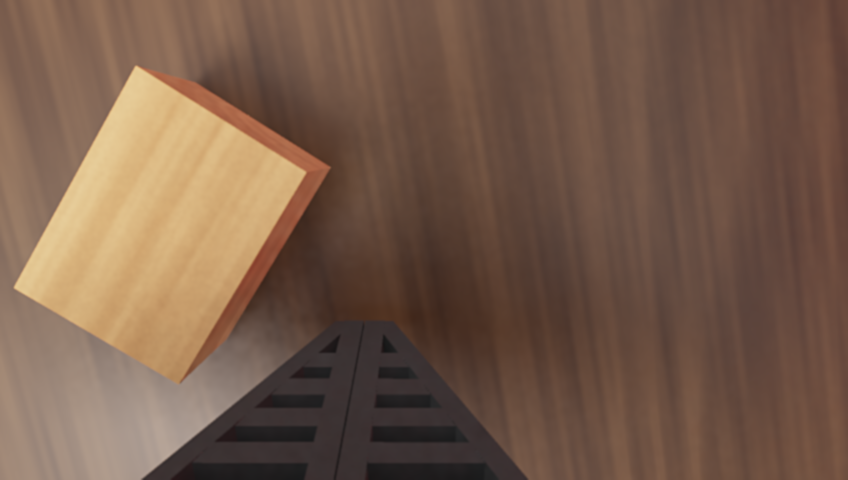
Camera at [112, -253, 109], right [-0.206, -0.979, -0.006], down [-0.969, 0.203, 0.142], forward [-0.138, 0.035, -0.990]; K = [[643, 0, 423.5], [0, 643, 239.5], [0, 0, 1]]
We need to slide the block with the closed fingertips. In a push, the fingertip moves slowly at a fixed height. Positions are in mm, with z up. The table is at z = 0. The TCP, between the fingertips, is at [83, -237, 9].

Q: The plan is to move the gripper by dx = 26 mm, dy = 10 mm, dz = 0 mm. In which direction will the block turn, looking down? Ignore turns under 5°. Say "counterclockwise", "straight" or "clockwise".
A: counterclockwise
